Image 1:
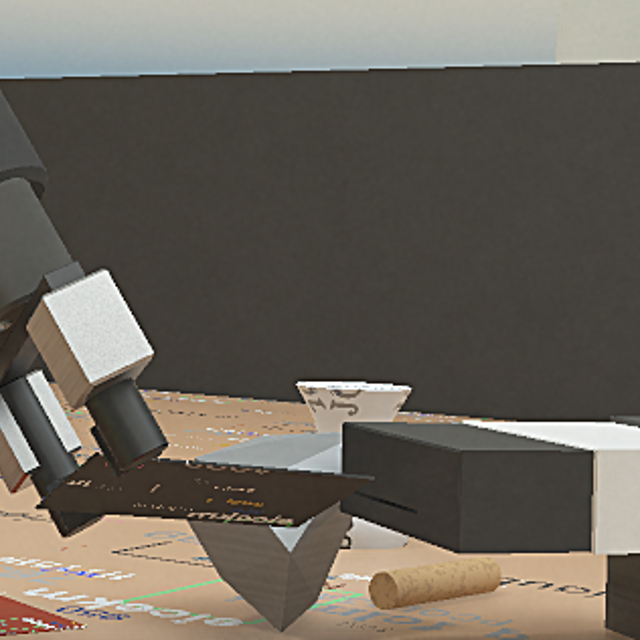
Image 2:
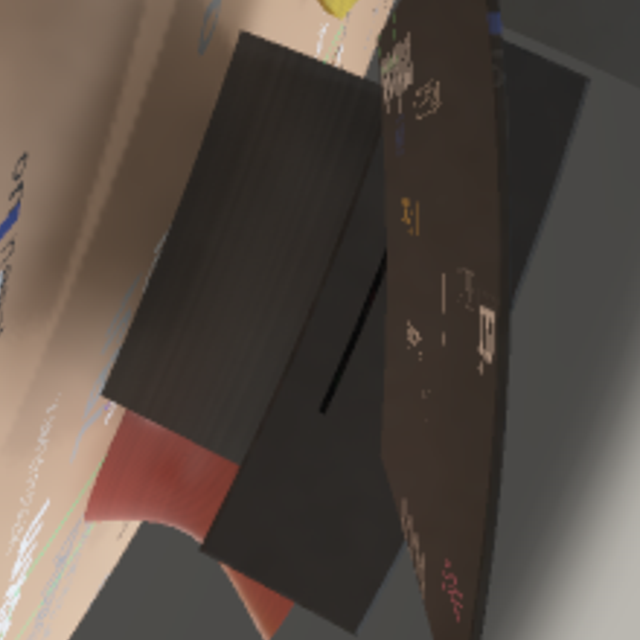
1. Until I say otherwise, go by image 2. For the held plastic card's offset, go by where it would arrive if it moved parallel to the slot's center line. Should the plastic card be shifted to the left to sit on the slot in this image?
No
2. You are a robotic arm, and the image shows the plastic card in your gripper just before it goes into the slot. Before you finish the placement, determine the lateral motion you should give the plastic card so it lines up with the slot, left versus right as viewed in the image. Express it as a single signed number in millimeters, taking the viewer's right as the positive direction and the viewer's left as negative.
+1 mm
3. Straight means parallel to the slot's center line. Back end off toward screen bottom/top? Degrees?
Toward screen bottom, 5°
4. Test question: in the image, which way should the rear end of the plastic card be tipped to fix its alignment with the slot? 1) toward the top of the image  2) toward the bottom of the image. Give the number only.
1
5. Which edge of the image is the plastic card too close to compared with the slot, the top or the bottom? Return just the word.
bottom
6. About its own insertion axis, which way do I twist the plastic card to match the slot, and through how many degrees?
Clockwise, through 23 degrees.
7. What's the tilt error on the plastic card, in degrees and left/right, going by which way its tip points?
3° left
